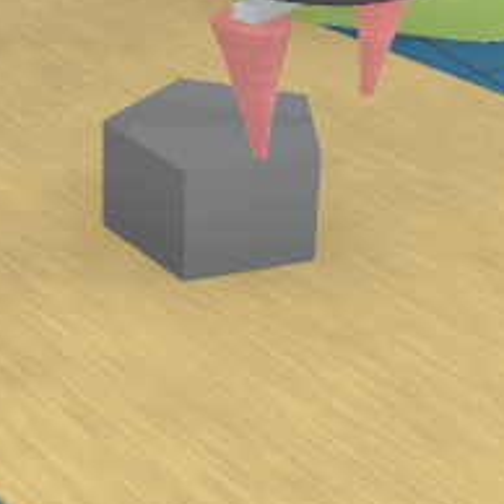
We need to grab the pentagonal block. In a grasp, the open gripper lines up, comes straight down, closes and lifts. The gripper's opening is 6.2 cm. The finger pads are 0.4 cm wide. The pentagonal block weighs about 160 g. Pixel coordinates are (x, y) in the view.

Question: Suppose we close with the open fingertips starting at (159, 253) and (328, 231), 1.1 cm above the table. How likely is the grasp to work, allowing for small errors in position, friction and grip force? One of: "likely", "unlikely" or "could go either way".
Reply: likely
